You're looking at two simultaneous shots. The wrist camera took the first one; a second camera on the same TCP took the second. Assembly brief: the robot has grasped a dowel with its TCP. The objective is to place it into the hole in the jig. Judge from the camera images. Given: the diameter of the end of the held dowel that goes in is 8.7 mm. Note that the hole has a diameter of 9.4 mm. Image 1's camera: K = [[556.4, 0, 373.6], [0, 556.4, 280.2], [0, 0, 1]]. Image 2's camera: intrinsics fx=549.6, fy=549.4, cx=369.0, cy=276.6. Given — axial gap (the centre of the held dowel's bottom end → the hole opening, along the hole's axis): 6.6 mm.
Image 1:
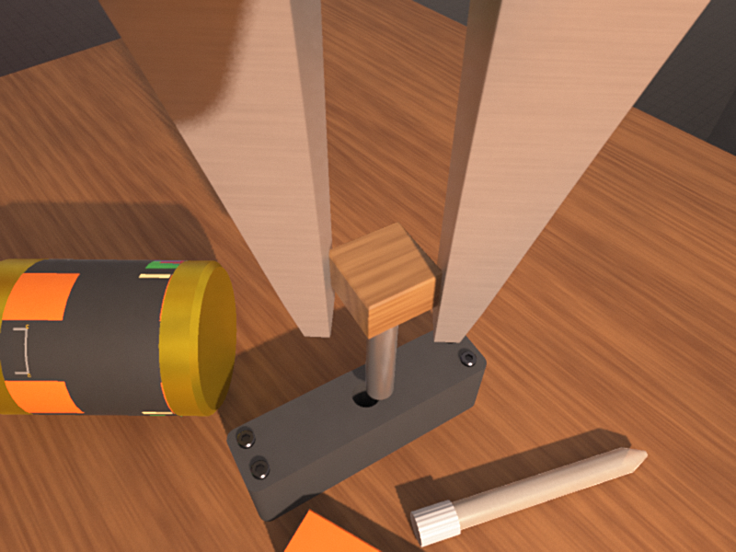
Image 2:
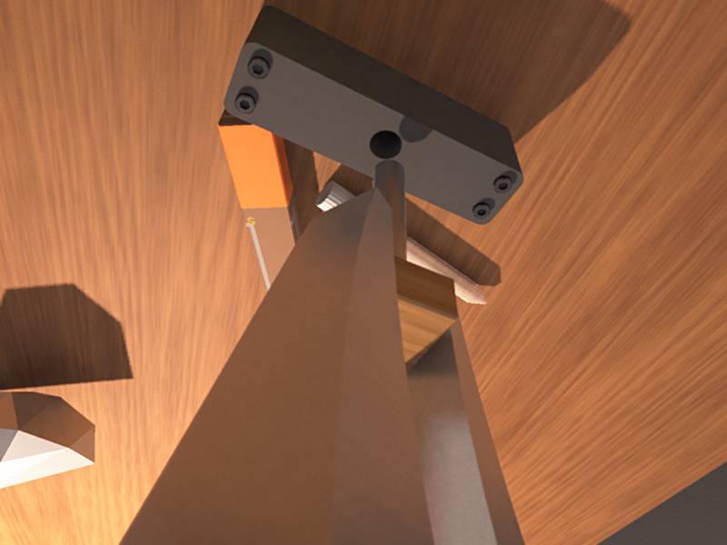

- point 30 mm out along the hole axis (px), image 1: (366, 342)

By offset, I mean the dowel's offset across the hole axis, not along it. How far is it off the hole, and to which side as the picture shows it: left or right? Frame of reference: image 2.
1.0 mm to the right
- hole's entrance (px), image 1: (366, 394)
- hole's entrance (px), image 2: (385, 144)
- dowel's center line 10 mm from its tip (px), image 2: (388, 191)
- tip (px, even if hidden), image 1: (379, 388)
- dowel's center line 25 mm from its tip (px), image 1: (381, 344)

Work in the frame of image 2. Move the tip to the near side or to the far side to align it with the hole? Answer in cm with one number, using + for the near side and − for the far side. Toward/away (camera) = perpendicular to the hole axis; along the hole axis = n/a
+0.44

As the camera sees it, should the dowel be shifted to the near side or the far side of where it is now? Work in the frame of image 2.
the near side
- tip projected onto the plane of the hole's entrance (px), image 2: (389, 158)
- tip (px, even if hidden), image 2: (389, 171)

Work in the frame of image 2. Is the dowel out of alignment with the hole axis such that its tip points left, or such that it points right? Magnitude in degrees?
0 degrees
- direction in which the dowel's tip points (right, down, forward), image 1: [-0.01, 0.65, 0.76]
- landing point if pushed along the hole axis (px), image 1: (379, 398)
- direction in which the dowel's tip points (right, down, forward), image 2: [0.03, -0.70, 0.72]
